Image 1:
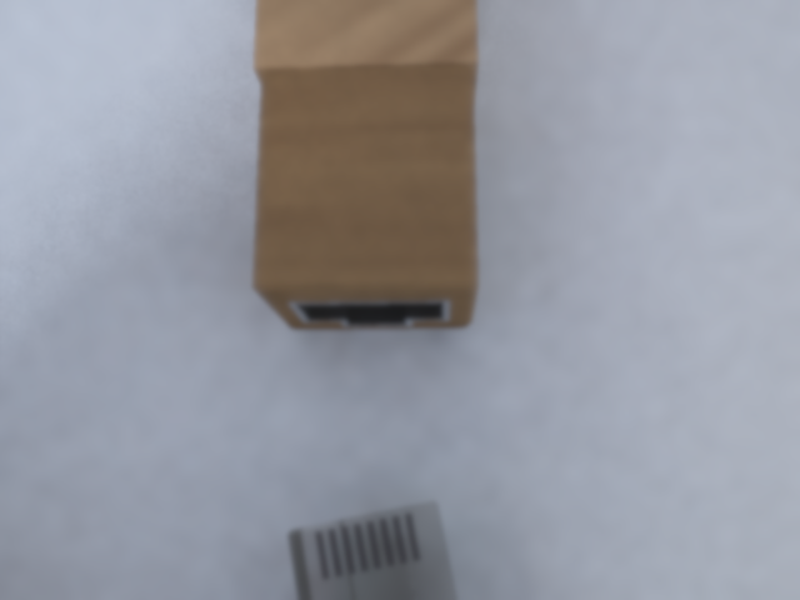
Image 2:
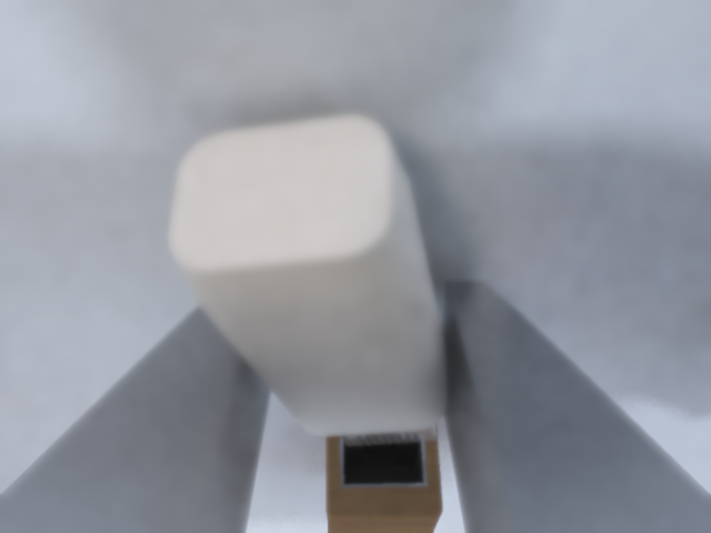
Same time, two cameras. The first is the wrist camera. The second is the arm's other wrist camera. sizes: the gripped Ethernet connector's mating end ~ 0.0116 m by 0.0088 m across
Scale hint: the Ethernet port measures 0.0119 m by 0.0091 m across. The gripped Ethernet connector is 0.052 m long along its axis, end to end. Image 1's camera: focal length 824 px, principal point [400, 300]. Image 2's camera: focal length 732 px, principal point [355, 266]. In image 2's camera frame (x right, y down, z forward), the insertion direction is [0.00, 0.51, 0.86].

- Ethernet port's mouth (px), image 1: [372, 311]
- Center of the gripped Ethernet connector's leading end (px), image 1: [365, 515]
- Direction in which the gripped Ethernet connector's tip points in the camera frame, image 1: [-0.19, -0.95, 0.24]
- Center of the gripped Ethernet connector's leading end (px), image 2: [390, 419]
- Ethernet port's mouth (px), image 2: [382, 460]
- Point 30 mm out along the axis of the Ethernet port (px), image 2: [391, 386]
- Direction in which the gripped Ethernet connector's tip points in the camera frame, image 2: [0.19, 0.49, 0.85]
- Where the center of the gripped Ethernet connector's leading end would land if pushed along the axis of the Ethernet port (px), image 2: [386, 455]
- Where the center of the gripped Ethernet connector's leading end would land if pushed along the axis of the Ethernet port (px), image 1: [366, 313]
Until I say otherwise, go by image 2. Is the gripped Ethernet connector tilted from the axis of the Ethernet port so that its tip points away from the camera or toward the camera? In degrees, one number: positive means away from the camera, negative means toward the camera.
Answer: 3
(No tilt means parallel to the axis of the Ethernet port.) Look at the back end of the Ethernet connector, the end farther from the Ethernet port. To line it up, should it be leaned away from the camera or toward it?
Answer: Away
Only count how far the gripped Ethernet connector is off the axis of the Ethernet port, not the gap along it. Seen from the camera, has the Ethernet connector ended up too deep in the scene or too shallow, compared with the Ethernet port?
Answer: Too deep
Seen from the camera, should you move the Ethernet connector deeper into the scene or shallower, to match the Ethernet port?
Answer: Shallower
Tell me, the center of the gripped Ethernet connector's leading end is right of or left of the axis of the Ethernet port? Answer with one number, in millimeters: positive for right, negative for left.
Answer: 0.4
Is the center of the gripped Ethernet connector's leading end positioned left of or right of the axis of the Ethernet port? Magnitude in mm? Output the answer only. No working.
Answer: Right, 0.4 mm
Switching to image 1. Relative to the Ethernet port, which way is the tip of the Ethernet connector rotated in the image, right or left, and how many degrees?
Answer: Left, 11 degrees
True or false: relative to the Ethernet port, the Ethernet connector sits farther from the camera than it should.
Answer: True
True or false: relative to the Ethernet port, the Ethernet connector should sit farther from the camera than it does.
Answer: False
